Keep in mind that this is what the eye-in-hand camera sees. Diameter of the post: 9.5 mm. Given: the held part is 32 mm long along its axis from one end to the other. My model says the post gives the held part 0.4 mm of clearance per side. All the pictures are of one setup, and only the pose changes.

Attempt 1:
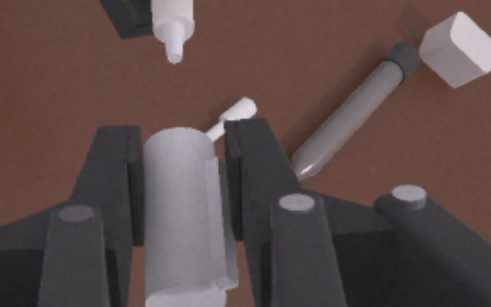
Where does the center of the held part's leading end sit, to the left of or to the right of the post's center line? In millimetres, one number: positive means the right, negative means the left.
0
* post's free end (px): (174, 58)

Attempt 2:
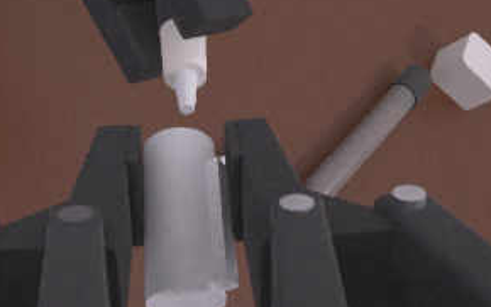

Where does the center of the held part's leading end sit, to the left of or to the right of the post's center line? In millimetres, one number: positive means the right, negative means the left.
-2
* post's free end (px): (187, 109)
